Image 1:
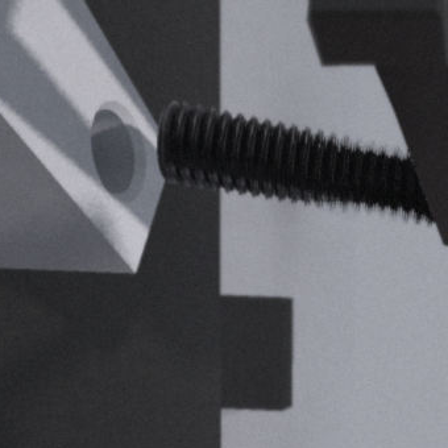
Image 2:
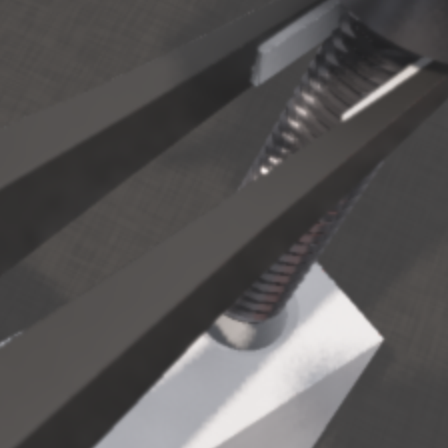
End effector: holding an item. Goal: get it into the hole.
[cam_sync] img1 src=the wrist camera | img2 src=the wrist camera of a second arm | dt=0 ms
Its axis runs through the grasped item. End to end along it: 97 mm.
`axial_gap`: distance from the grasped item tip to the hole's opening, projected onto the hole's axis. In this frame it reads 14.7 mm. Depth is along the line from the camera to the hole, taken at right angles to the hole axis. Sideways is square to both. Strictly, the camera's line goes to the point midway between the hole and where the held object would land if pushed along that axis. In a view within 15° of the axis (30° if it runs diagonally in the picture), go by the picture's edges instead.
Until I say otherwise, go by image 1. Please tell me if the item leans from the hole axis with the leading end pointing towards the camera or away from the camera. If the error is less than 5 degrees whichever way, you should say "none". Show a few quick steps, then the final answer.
If it were straight, the item would be seen about 64° from end-on
It's seen about 75° from end-on
Its back end leans 75 - 64 = 11° away from the camera, so its leading end points towards the camera
Final answer: Towards

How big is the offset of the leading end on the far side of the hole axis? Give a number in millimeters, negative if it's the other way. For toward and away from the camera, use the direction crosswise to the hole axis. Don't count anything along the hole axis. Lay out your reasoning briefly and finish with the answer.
Image 1: leading end at (168, 141), hole at (120, 152)
Image 2: leading end at (239, 286), hole at (242, 304)
Let g be the gap along the axis, d the offset away from image 1's camera, and s the offset downward in image 1
s ≈ -3.1 mm
In image 1 it looks 10.7 mm out along the axis: 0.87 g + 0.49 d = 10.7
In image 2 it looks 3.1 mm out along the axis: 0.5 g + 0.85 d + 0.18 s = 3.1
Solving: g = 14.8 mm, d = -4.4 mm
Final answer: -4.4

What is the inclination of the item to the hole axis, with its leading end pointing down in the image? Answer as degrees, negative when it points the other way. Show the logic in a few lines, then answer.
Leading end at (168, 141)
50 mm back along its center line: (373, 179)
If it were straight, that would be at (371, 148)
The difference has a component of 30.9 px down in the image
At about 4.18 px/mm, that's 30.9 / 4.18 = 7.4 mm
Its back end leans asin(7.4 / 50) = 9° that way, so its leading end points up in the image
Final answer: -9

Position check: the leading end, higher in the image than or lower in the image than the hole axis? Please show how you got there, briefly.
Leading end at (168, 141), hole at (120, 152)
Gap along the axis ≈ 14.7 mm
Pushed straight in, it lands at (108, 139)
Its miss has a component of 13.2 px up in the image
Scale that way ≈ 4.3 px/mm
Offset = 13.2 / 4.3 = 3.1 mm
Final answer: Higher
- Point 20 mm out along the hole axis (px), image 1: (198, 155)
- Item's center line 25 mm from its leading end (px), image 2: (286, 209)
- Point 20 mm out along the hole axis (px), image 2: (262, 258)
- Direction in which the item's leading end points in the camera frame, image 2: [-0.22, 0.66, 0.72]
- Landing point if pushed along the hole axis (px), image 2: (225, 318)
